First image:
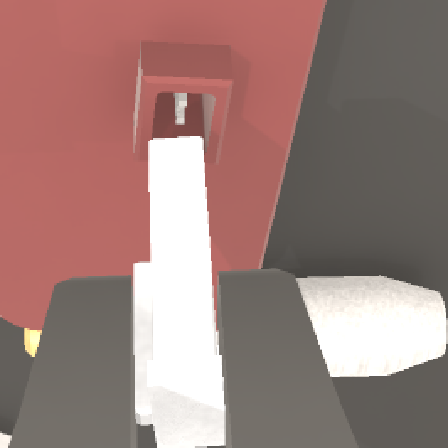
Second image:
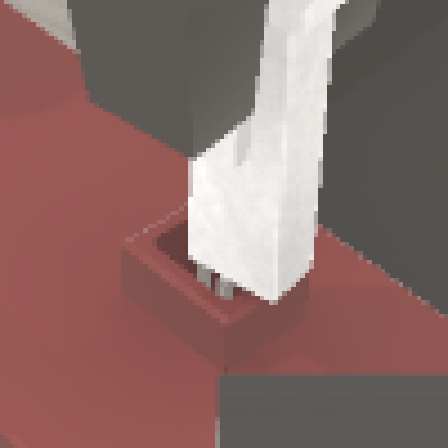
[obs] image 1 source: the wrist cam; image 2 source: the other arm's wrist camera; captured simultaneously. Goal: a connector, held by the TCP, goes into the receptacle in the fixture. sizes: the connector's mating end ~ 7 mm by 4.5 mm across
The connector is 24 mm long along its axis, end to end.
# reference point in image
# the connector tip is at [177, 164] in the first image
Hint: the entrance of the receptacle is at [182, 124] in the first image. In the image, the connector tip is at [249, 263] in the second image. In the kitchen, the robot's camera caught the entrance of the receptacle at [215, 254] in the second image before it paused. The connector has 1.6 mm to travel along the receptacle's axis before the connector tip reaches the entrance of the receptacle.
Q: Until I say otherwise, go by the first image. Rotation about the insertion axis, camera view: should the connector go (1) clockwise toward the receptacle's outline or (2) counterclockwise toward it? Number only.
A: 1

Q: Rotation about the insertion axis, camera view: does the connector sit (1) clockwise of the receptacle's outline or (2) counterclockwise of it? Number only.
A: 2

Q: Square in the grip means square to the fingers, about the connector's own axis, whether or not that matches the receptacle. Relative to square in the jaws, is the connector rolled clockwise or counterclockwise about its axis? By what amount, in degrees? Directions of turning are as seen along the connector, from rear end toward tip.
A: 2.4° counterclockwise

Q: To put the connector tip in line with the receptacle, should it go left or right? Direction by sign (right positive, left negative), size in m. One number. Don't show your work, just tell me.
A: 0.0005

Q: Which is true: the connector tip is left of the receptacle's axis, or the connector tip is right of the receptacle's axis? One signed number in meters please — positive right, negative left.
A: -0.0005

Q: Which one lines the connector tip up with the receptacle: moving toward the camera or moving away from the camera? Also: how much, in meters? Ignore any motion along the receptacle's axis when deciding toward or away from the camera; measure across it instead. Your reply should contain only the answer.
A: 0.0031 m toward

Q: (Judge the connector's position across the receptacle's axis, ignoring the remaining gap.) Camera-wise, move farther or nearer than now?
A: Nearer
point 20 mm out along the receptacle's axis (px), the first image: [191, 323]
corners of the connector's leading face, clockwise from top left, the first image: [148, 137], [202, 133], [205, 189], [154, 193]
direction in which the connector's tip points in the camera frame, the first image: [-0.05, -0.69, 0.72]
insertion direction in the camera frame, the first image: [-0.05, -0.69, 0.72]
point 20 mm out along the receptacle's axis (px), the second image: [226, 10]
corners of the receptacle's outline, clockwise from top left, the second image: [149, 242], [203, 207], [282, 266], [227, 302]
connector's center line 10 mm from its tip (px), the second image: [256, 145]
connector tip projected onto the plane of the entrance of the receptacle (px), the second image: [248, 280]
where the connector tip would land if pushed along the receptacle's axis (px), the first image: [177, 150]
